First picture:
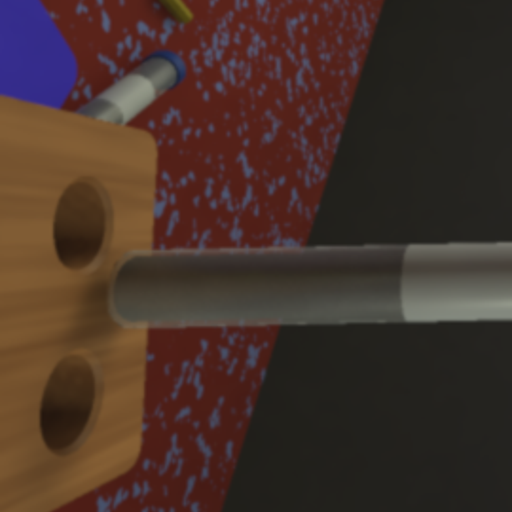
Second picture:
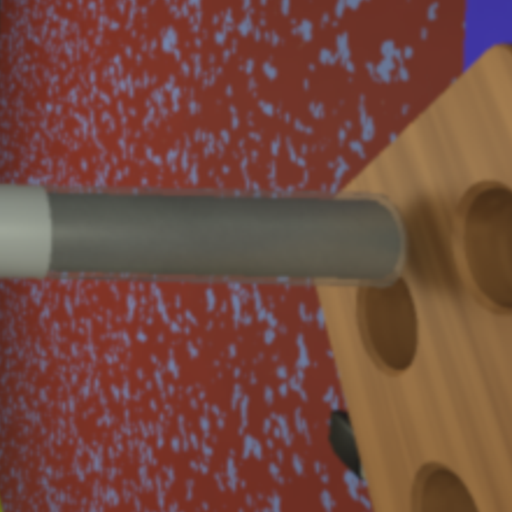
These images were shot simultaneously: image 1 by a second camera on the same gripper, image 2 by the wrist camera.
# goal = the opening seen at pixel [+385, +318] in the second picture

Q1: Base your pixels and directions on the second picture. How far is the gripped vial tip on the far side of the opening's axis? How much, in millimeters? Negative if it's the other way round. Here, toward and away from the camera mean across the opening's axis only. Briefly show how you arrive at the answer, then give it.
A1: The second picture: leading end at [384, 239], opening at [385, 318]
The first picture: leading end at [126, 289], opening at [85, 225]
Let g be the gap along the axis, d the offset away from the second picture's camera, and s the offset downward in the second picture
s ≈ -13.1 mm
In the second picture it looks -1.3 mm out along the axis: 0.88 g + 0.47 d + 0.02 s = -1.3
In the first picture it looks 13.0 mm across the axis (down is positive): -0.93 d - 0.38 s = 13.0
Solving: g = 3.4 mm, d = -8.6 mm
So: -8.6
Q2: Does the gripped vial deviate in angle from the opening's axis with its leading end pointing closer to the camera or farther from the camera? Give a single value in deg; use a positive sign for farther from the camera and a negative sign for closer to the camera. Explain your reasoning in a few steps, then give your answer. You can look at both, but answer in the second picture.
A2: Leading end at [384, 239]
50 mm back along its center line: [83, 232]
If it were straight, that would be at [83, 232]
The difference has a component of 0.0 px farther from the camera
At about 1.47 px/mm, that's 0.0 / 1.47 = 0.0 mm
Its back end leans asin(0.0 / 50) = 0° that way
So: 0
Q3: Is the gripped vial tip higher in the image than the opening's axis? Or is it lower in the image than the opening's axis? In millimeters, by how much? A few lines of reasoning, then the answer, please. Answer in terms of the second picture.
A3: Leading end at [384, 239], opening at [385, 318]
Gap along the axis ≈ 3.5 mm
Pushed straight in, it lands at [405, 239]
Its miss has a component of 79.4 px up in the image
Scale that way ≈ 6.07 px/mm
Offset = 79.4 / 6.07 = 13.1 mm
So: higher, 13.1 mm
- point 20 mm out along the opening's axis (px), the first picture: [190, 223]
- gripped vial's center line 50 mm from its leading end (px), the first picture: [374, 283]
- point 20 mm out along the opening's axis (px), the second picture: [268, 315]
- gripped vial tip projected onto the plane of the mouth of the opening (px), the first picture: [108, 289]
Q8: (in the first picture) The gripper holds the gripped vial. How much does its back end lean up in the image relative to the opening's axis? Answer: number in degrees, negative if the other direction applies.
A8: 0
